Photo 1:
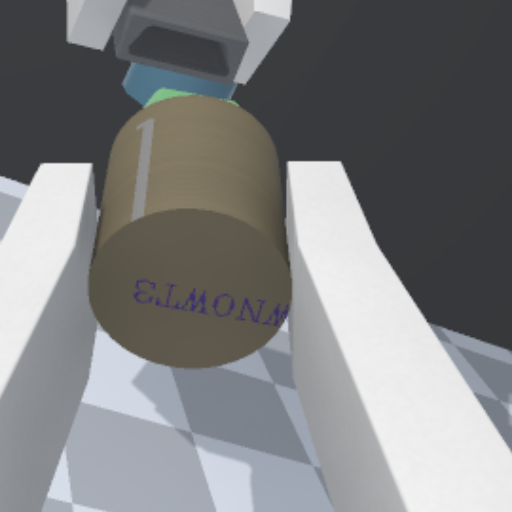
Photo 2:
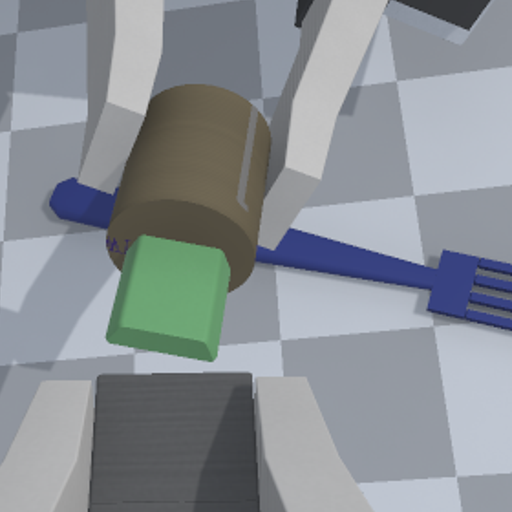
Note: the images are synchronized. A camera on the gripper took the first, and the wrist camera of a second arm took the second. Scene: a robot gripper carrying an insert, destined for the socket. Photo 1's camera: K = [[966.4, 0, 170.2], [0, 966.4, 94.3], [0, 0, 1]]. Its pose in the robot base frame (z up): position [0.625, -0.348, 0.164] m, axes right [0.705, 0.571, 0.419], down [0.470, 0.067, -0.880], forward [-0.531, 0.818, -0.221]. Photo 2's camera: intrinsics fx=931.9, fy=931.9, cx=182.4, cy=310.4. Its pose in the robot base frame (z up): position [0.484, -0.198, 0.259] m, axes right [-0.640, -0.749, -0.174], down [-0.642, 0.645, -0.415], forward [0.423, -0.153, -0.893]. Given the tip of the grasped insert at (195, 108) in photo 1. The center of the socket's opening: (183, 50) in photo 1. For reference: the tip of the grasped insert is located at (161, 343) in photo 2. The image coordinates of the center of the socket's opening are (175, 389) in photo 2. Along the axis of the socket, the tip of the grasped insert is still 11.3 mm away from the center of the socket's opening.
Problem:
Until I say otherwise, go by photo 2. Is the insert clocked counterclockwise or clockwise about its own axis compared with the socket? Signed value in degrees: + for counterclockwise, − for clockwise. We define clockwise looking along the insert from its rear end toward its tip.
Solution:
7

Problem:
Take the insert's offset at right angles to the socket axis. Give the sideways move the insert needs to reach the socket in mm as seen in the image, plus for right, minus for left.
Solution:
+2.1 mm

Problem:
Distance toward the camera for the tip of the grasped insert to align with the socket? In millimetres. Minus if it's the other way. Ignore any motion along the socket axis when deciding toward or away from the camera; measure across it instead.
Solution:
4.6

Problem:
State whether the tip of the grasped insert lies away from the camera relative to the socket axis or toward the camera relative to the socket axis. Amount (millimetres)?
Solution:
Away, 4.6 mm

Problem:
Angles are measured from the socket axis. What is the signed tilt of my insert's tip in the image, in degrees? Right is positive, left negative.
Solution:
-9°

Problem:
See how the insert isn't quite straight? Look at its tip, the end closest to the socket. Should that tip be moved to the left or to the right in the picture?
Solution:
Right
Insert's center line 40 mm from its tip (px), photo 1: (190, 257)
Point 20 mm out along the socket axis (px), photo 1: (198, 110)
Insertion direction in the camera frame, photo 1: [-0.11, -0.51, 0.85]
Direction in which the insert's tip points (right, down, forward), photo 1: [0.04, -0.47, 0.88]
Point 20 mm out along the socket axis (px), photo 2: (175, 281)
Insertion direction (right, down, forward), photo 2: [0.00, 0.79, -0.61]
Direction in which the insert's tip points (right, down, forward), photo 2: [-0.15, 0.79, -0.60]
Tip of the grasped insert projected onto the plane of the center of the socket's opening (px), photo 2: (160, 406)
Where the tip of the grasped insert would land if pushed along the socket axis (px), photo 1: (187, 74)
